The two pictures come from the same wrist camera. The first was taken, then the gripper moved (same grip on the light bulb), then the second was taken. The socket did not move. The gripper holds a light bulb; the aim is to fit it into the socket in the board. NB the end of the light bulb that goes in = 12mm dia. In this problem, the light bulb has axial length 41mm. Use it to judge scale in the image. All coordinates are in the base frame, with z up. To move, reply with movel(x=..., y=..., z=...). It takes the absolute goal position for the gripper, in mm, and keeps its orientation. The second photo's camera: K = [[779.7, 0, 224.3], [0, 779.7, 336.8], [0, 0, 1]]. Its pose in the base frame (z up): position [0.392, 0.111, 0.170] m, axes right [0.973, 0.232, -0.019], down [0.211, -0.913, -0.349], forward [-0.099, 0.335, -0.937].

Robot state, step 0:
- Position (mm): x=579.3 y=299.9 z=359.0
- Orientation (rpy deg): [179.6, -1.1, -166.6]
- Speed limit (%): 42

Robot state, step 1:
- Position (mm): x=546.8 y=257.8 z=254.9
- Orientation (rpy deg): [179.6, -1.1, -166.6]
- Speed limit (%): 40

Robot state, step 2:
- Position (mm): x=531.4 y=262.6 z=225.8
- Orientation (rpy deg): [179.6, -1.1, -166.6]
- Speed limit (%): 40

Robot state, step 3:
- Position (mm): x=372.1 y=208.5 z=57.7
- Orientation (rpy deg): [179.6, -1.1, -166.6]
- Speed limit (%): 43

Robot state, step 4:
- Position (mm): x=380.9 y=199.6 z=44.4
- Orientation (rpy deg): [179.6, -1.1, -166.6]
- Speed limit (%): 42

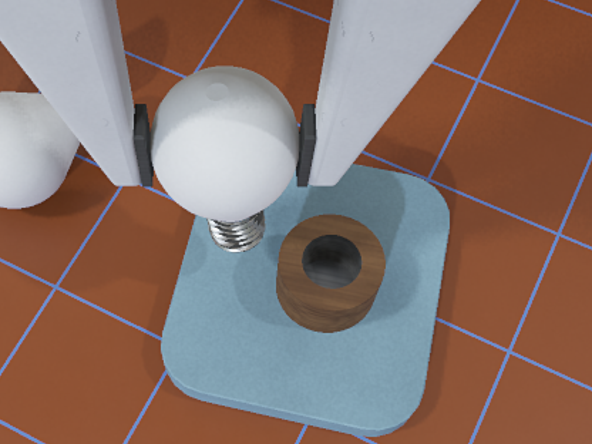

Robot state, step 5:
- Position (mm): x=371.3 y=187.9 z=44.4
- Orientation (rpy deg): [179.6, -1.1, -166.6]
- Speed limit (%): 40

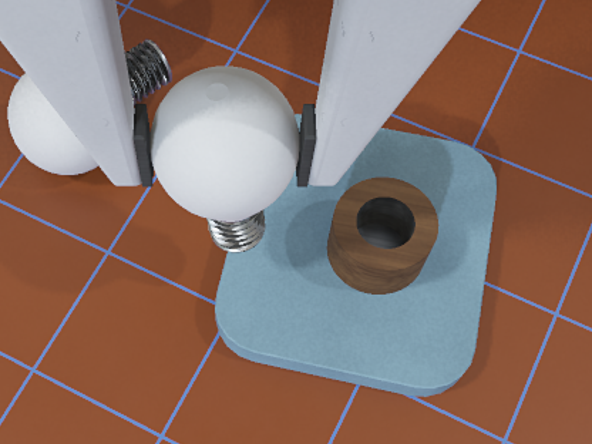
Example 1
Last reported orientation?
[179.6, -1.1, -166.6]
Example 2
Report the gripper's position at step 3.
x=372.1 y=208.5 z=57.7
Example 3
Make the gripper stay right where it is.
movel(x=371.3, y=187.9, z=44.4)
